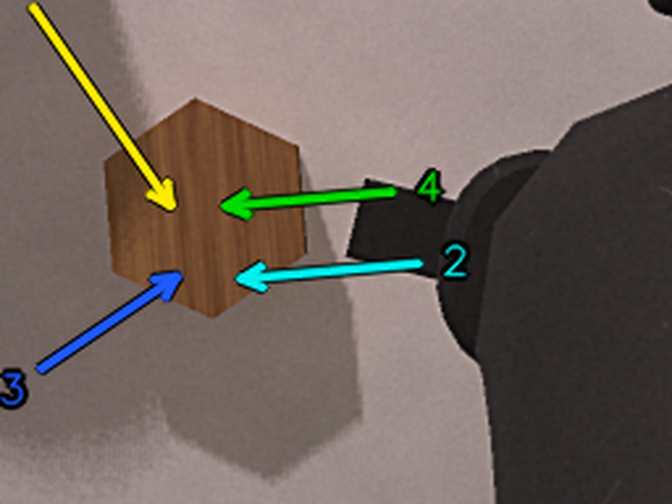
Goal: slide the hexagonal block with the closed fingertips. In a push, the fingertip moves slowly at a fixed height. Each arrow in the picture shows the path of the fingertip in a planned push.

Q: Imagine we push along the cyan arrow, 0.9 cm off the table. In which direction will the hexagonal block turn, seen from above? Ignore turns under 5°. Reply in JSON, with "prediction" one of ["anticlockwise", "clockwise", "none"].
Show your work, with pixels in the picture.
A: The push goes from (418, 263) to (241, 278).
In the picture, it goes mostly left.
The center of mass is at (207, 207).
The push's line passes below the center of mass.
Pushing left, below the center of mass, turns it clockwise.
Answer: {"prediction": "clockwise"}
